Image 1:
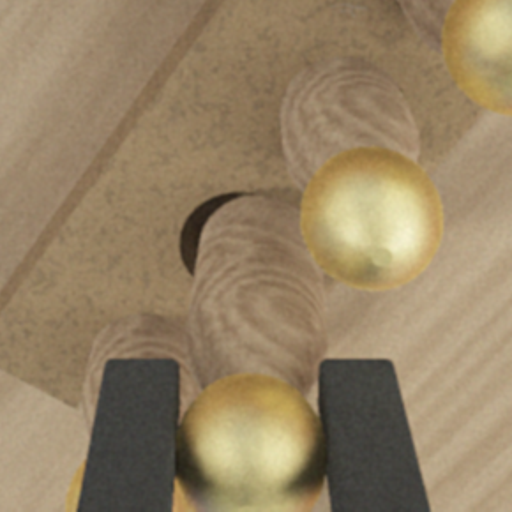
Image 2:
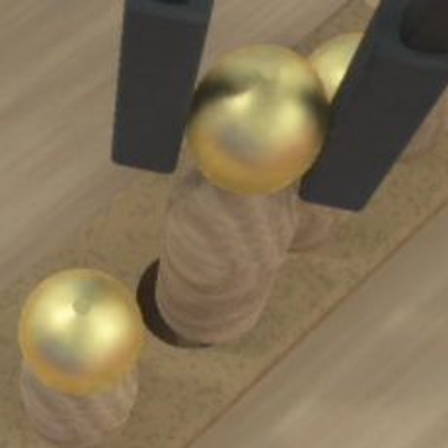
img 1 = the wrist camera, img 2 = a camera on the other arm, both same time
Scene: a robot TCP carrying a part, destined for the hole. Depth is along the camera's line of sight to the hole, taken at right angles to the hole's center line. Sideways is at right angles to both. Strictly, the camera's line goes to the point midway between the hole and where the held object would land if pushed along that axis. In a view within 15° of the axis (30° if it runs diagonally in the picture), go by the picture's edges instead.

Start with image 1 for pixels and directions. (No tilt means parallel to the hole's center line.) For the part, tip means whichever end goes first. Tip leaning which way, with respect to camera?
Away from the camera.
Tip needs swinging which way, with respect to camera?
Toward the camera.
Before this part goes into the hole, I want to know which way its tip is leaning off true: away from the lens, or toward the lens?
Away from the lens
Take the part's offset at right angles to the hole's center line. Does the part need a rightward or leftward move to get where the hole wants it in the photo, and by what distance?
Leftward, 3.4 mm
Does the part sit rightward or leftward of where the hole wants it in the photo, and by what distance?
Rightward, 3.4 mm
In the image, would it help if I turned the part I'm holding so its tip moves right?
No
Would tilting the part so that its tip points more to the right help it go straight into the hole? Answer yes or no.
no
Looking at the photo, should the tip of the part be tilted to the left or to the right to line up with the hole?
To the left.
